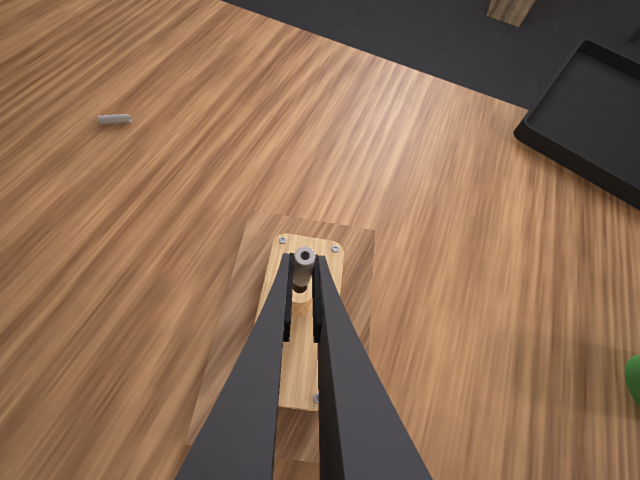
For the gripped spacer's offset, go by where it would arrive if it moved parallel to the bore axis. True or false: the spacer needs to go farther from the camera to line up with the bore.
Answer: True
